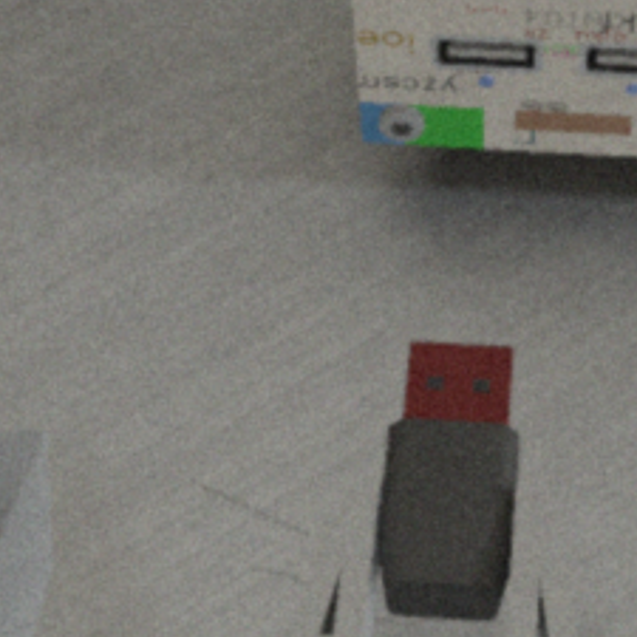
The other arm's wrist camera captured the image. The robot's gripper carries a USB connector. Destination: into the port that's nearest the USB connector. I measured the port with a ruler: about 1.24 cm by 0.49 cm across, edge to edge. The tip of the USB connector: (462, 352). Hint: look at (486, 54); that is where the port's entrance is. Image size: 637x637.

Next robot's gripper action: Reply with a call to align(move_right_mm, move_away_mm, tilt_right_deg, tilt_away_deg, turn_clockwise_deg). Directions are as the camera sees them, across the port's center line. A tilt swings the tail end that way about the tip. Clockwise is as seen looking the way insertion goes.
align(-0.1, -0.1, 0, 0, 0)
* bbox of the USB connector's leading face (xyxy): [409, 339, 514, 366]
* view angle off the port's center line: 50.3°
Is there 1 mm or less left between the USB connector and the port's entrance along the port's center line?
no
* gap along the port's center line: 45 mm
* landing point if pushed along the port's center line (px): (487, 54)
